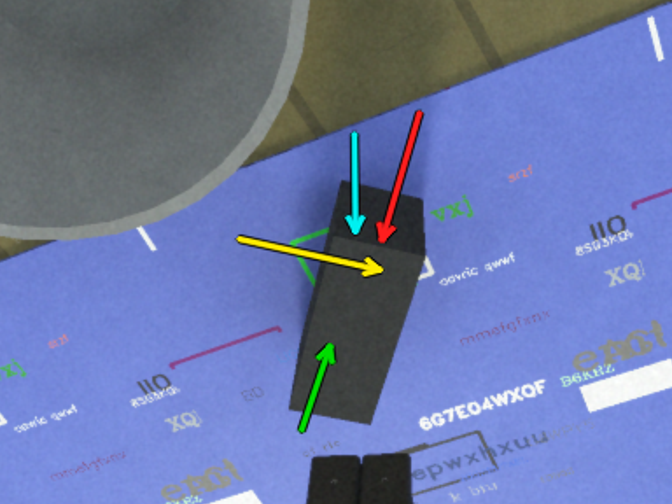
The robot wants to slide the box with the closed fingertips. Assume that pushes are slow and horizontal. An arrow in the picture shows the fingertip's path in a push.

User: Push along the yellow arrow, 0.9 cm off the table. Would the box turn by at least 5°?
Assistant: Yes.
